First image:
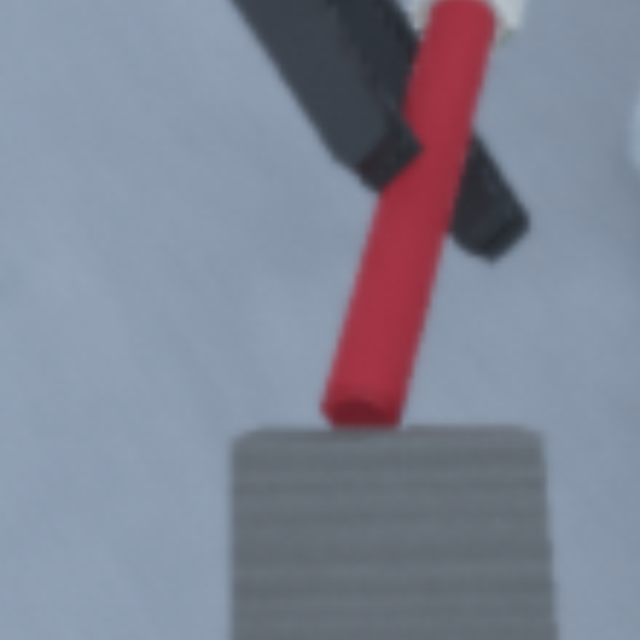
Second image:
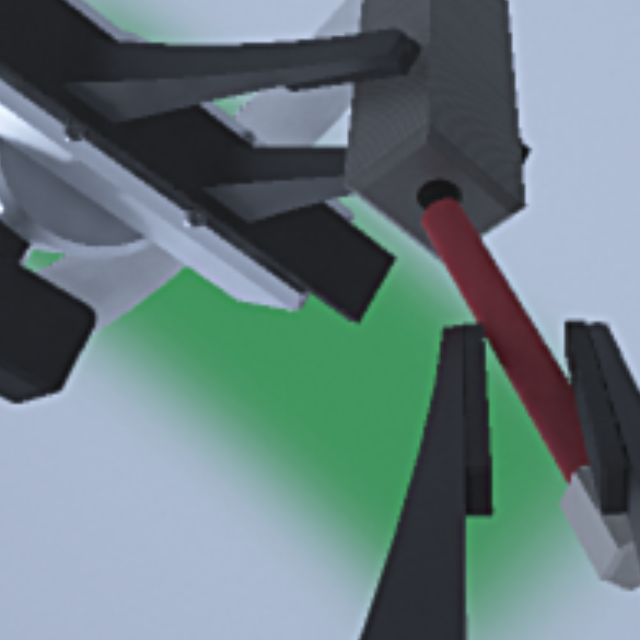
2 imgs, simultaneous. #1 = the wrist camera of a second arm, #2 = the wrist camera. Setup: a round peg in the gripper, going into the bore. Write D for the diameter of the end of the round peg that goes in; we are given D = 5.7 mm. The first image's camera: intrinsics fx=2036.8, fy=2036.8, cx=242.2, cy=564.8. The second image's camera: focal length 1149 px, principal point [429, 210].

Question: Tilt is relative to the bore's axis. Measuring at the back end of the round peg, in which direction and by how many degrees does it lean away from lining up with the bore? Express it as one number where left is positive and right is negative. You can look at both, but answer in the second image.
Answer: -20°
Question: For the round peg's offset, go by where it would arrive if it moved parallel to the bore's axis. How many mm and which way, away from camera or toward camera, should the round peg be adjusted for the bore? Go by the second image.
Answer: 1.3 mm away from the camera.
